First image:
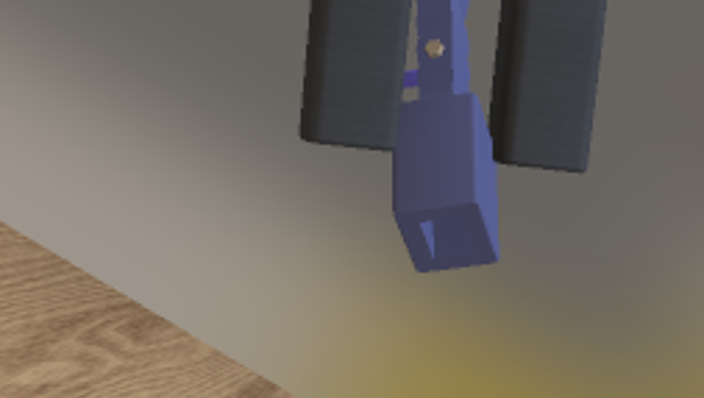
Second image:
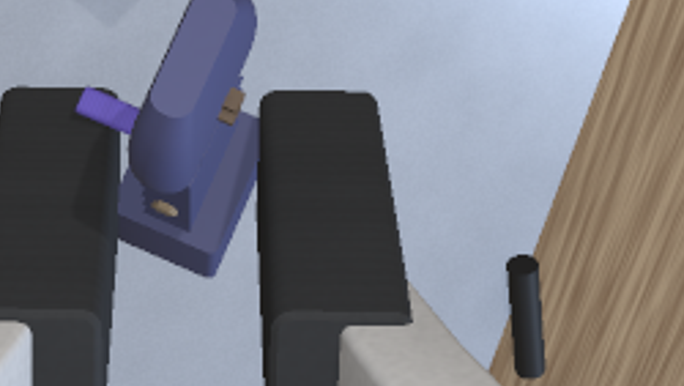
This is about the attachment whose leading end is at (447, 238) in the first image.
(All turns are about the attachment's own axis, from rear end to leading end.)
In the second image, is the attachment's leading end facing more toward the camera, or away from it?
Away
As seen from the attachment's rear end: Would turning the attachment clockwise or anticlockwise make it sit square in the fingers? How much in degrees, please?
23 degrees anticlockwise
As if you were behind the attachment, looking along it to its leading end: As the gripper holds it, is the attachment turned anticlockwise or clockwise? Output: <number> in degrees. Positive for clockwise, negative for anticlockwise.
23
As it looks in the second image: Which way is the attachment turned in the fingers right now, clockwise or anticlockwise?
Clockwise
